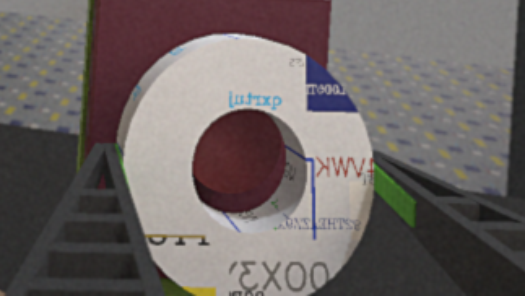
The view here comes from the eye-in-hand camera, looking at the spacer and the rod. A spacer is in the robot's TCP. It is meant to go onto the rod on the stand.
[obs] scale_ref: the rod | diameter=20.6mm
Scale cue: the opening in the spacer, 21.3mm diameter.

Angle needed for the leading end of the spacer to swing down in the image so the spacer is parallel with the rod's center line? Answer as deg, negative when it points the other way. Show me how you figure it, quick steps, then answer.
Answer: Leading end at (232, 155)
10 mm back along its center line: (248, 168)
If it were straight, that would be at (247, 178)
The difference has a component of 9.0 px up in the image
At about 5.54 px/mm, that's 9.0 / 5.54 = 1.6 mm
Its rear end leans asin(1.6 / 10) = 9° that way, so its leading end points down in the image
Answer: -9
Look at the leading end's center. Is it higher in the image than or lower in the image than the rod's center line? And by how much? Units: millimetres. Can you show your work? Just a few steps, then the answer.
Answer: Leading end at (232, 155), rod at (232, 144)
Gap along the axis ≈ 9.8 mm
Pushed straight on, it lands at (220, 136)
Its miss has a component of 8.3 px up in the image
Scale that way ≈ 4.8 px/mm
Offset = 8.3 / 4.8 = 1.7 mm
Answer: 1.7 mm higher
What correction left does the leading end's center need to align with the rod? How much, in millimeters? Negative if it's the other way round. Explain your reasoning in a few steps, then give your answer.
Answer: Leading end at (232, 155), rod at (232, 144)
Gap along the axis ≈ 9.8 mm
Pushed straight on, it lands at (220, 136)
Its miss has a component of 12.2 px left
Scale that way ≈ 4.73 px/mm
Offset = 12.2 / 4.73 = 2.6 mm
Answer: -2.6
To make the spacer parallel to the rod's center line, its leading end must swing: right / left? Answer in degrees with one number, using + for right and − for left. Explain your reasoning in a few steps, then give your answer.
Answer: Leading end at (232, 155)
10 mm back along its center line: (248, 168)
If it were straight, that would be at (247, 178)
The difference has a component of 1.1 px right
At about 5.45 px/mm, that's 1.1 / 5.45 = 0.2 mm
Its rear end leans asin(0.2 / 10) = 1° that way, so its leading end points left
Answer: +1
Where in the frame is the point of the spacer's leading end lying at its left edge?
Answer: (115, 158)
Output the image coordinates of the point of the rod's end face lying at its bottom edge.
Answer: (232, 193)
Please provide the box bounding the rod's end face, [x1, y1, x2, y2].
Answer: [183, 94, 280, 193]
